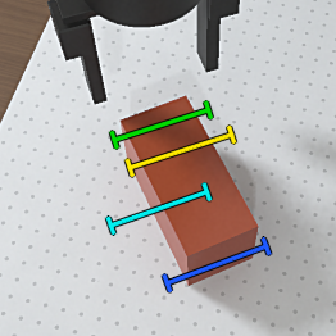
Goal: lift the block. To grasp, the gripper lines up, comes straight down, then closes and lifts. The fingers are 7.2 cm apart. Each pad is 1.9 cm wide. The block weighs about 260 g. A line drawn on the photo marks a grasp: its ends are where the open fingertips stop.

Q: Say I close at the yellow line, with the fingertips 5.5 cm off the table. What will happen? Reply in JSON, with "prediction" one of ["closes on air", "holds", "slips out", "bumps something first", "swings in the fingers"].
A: {"prediction": "closes on air"}
